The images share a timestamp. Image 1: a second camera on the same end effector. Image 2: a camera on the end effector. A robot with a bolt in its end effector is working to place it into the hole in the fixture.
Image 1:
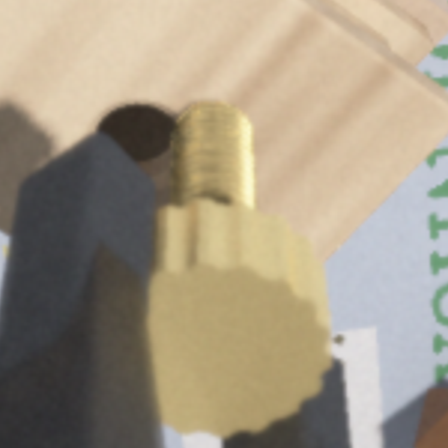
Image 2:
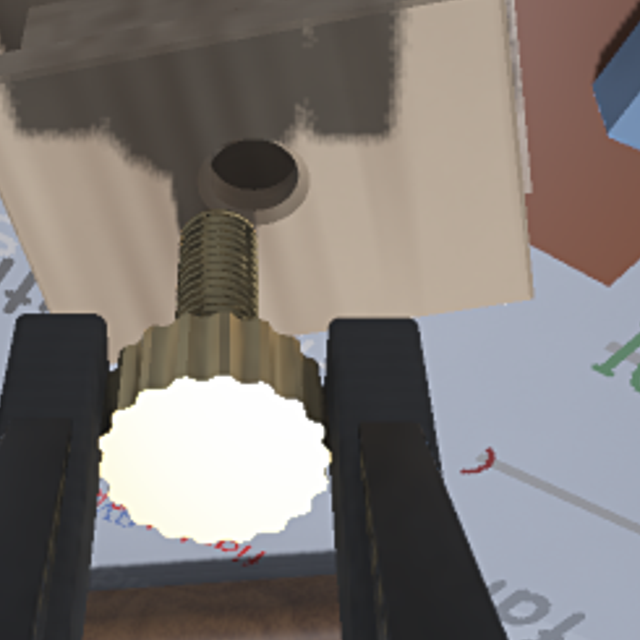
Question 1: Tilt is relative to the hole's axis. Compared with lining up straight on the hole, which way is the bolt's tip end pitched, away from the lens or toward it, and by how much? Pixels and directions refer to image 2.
Away from the lens, 5.1°

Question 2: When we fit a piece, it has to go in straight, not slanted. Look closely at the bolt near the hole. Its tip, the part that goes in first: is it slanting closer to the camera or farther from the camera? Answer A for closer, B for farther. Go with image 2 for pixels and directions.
B

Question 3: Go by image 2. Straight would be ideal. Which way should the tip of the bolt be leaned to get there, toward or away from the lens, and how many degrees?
Toward the lens, 5.1°

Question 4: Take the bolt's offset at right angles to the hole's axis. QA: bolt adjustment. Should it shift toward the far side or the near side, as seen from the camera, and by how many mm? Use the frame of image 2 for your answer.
Near side, 5 mm

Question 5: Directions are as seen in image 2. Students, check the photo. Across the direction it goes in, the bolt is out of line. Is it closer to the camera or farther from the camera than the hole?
Farther

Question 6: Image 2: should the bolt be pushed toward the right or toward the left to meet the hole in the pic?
toward the right

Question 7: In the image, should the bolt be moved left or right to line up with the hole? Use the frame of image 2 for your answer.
Right

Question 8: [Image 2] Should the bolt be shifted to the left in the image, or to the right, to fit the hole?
It should be shifted to the right.
